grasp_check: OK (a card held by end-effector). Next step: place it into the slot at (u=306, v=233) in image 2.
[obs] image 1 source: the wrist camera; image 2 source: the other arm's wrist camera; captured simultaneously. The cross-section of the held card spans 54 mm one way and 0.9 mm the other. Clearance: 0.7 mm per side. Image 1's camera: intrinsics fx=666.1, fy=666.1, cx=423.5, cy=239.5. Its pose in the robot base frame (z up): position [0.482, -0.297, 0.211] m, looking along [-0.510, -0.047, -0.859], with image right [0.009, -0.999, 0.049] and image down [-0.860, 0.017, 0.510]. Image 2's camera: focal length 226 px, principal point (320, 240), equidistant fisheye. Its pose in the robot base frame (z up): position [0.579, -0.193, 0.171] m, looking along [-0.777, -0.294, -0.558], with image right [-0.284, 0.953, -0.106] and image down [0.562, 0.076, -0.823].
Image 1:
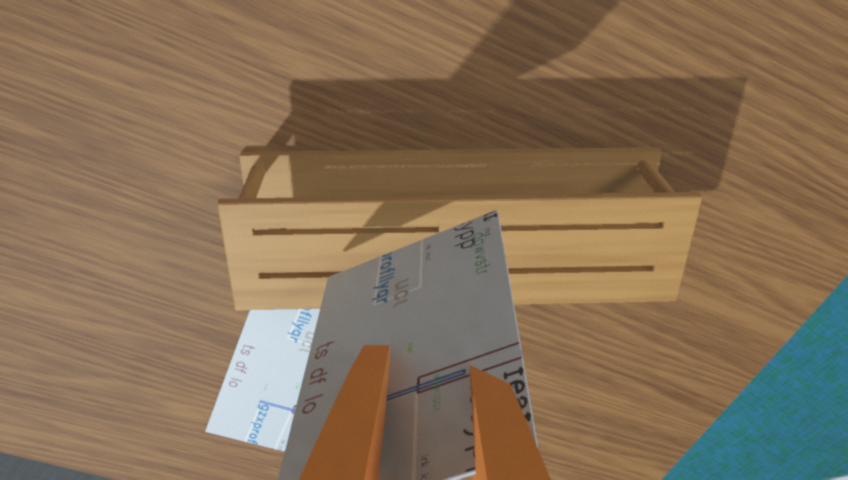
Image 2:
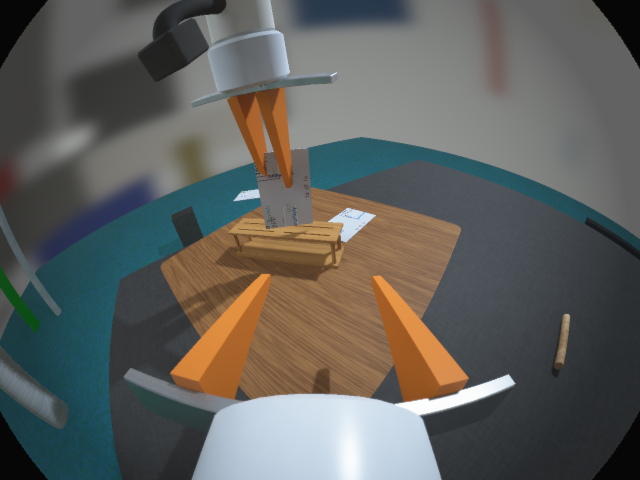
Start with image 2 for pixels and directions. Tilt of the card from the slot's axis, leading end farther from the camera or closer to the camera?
farther
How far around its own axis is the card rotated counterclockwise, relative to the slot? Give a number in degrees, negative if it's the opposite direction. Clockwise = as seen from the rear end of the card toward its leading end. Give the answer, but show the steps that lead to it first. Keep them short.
Across its leading end, its midline runs from (267, 229) to (311, 223)
Matched to the slot, that would run from (269, 223) to (310, 228)
So it's rolled about 26° counterclockwise
Answer: 26
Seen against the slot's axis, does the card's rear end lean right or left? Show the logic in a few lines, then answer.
Leading end at (289, 226)
50 mm back along its center line: (284, 184)
If it were straight, that would be at (281, 184)
The difference has a component of 2.8 px right
At about 0.97 px/mm, that's 2.8 / 0.97 = 2.9 mm
Its rear end leans asin(2.9 / 50) = 3° that way, so its leading end points left
Answer: right
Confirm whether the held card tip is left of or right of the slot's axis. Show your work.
Leading end at (289, 226), slot at (306, 233)
Gap along the axis ≈ 8.8 mm
Pushed straight in, it lands at (290, 232)
Its miss has a component of 14.7 px left
Scale that way ≈ 0.88 px/mm
Offset = 14.7 / 0.88 = 16.7 mm
Answer: left
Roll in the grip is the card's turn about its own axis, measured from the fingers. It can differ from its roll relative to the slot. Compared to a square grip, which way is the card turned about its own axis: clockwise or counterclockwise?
counterclockwise
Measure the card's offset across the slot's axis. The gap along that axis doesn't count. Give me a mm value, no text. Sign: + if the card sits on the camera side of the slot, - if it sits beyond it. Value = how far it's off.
-8.6
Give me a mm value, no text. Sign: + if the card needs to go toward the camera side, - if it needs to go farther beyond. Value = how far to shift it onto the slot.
8.6
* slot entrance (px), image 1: (346, 230)
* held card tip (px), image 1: (410, 245)
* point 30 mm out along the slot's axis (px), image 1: (340, 288)
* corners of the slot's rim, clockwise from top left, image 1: (252, 228), (438, 225), (438, 232), (253, 235)
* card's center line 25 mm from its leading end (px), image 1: (407, 295)
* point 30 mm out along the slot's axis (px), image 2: (302, 209)
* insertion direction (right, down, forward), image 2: [0.11, 0.82, 0.56]
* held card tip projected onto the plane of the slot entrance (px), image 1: (409, 229)
